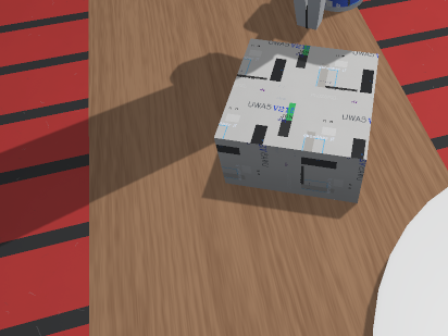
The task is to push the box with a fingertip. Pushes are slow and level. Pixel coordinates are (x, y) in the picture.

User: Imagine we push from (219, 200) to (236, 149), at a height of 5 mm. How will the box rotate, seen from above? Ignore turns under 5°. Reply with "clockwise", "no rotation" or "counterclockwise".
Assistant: clockwise
